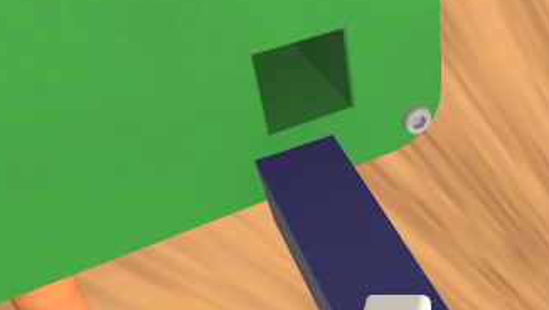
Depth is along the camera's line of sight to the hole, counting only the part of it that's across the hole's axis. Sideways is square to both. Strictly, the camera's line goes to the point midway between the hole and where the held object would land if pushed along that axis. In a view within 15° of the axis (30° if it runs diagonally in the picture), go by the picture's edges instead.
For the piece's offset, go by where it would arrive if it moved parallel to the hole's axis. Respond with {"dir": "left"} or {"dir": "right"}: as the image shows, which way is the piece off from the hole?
{"dir": "left"}
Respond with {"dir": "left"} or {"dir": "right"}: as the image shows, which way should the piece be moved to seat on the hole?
{"dir": "right"}
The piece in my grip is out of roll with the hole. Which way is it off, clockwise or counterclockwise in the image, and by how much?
Counterclockwise, by 3°.
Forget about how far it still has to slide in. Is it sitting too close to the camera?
No
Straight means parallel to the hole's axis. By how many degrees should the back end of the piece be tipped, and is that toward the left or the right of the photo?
5°, toward the right.
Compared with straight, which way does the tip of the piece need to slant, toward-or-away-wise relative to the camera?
Toward the camera
